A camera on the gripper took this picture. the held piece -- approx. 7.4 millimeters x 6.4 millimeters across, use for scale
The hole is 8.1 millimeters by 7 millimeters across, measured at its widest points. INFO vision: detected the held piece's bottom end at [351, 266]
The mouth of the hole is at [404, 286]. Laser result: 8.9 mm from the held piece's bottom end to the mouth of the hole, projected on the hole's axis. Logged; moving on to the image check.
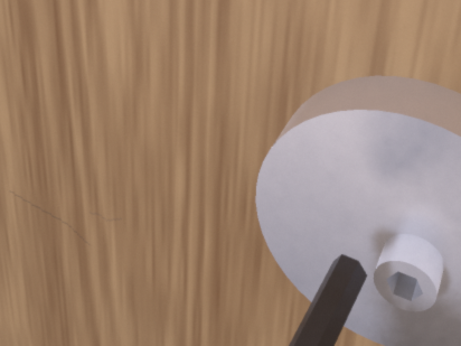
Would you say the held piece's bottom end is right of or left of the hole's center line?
left

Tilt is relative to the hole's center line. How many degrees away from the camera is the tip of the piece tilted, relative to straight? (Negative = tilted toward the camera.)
-7°

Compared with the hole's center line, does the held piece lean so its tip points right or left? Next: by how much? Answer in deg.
4 degrees right

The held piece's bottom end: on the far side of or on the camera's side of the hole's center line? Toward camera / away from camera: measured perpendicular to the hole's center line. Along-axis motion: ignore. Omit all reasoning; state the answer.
camera's side
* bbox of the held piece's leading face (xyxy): [337, 255, 365, 277]
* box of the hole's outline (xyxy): [387, 272, 422, 300]
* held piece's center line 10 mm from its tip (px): [329, 309]
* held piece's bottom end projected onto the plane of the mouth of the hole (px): [364, 233]
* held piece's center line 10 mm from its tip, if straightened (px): [334, 307]
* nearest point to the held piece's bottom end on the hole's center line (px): [393, 321]
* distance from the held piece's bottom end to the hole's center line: 14.7 mm
